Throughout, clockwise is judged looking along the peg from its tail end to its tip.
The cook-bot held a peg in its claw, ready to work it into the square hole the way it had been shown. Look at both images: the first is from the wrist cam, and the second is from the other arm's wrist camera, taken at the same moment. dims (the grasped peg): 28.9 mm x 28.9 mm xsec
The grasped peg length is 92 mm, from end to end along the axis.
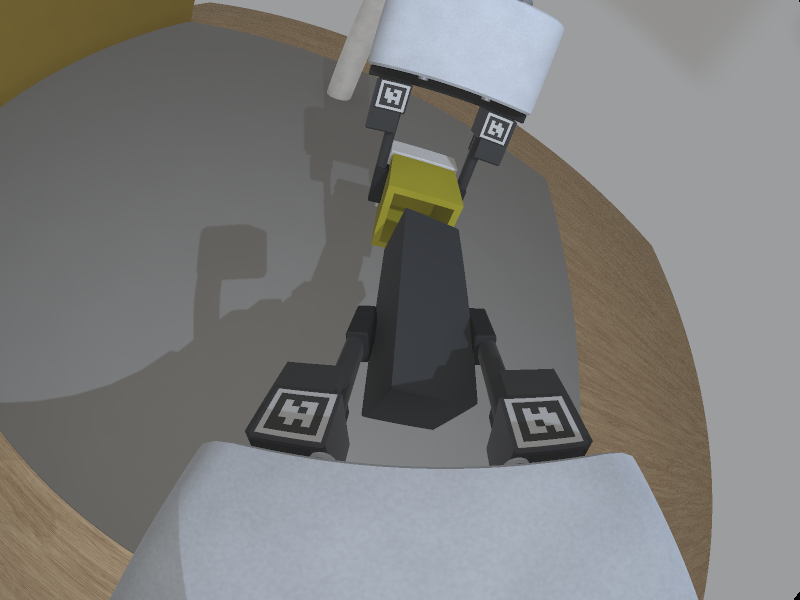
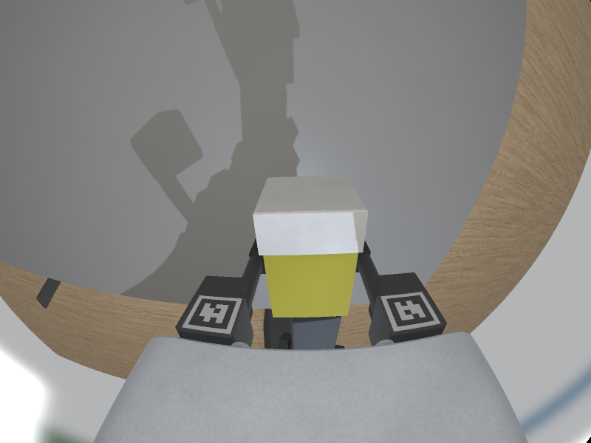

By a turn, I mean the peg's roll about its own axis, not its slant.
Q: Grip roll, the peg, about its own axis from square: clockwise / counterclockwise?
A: clockwise
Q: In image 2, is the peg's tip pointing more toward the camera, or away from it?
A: toward
